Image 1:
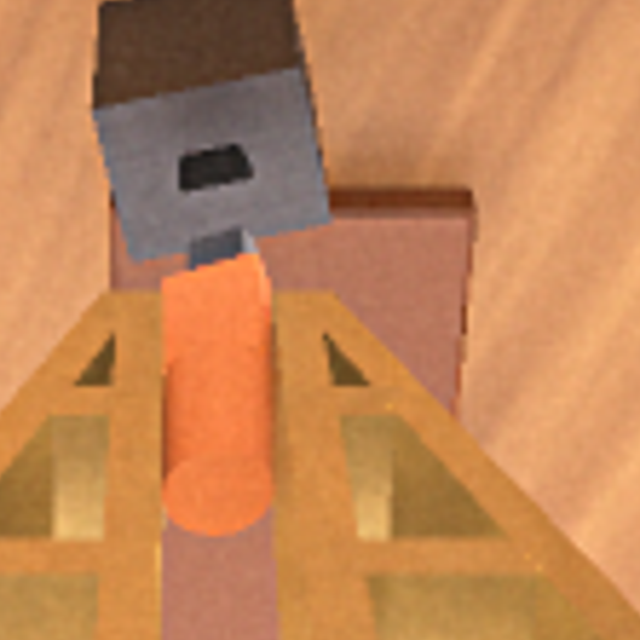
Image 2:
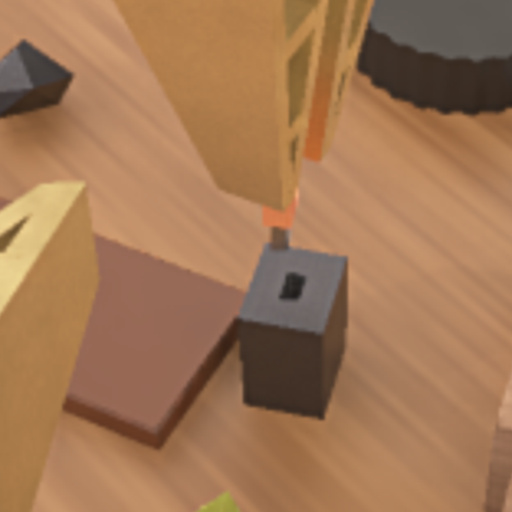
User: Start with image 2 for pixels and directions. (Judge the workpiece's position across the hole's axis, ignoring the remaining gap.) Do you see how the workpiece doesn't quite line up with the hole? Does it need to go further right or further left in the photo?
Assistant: It needs to go further right.
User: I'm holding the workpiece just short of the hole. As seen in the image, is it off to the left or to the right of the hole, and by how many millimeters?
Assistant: To the left, 2 mm
